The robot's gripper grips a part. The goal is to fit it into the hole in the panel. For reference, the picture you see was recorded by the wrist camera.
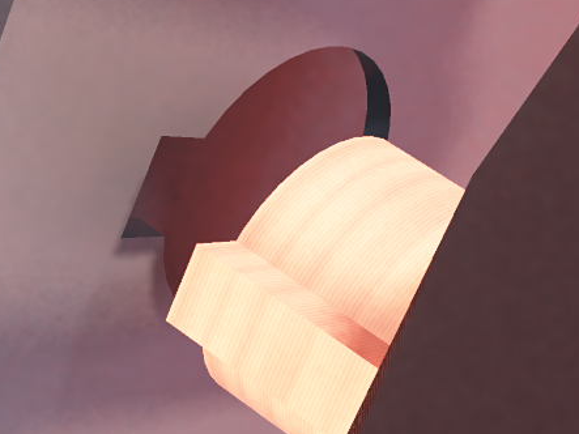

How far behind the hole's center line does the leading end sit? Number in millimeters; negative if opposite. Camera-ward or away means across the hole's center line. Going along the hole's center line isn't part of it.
-1.6

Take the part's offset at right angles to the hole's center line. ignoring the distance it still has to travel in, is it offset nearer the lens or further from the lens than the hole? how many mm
nearer the lens, 1.6 mm
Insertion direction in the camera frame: [-0.80, -0.53, 0.28]
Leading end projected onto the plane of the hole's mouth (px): (249, 223)
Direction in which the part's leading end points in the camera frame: [-0.81, -0.52, 0.26]
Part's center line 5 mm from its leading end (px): (350, 292)
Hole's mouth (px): (285, 188)

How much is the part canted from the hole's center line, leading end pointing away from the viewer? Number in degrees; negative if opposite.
-1

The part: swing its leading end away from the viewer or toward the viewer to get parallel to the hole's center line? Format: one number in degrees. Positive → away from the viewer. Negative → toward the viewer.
1
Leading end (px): (312, 267)

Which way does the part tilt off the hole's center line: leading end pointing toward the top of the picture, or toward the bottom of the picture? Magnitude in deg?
Down, 1°

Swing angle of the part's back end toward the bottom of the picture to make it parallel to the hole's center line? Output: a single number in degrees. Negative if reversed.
1
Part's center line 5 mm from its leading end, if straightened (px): (349, 293)
